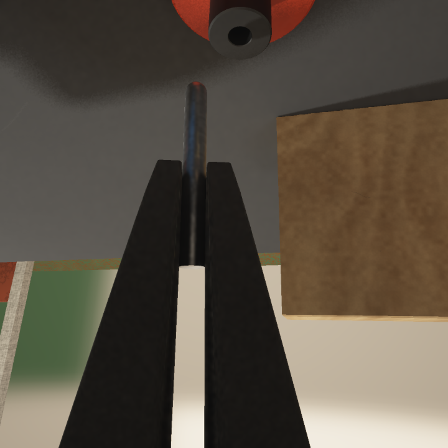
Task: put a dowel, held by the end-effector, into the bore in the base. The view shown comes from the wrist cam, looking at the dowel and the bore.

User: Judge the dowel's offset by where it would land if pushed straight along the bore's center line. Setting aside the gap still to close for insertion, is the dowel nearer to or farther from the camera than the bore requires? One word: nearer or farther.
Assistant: farther
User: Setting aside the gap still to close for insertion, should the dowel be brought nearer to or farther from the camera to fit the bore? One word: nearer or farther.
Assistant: nearer
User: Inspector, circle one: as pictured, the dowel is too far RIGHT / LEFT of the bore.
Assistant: Left
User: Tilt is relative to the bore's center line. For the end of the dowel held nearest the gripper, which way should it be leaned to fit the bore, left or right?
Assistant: left
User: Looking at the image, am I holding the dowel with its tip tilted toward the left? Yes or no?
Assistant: Yes
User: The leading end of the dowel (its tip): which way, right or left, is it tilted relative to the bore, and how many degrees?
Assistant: Left, 1.7°
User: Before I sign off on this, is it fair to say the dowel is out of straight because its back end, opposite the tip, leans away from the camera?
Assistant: Yes
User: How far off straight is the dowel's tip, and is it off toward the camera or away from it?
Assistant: 2.3°, toward the camera
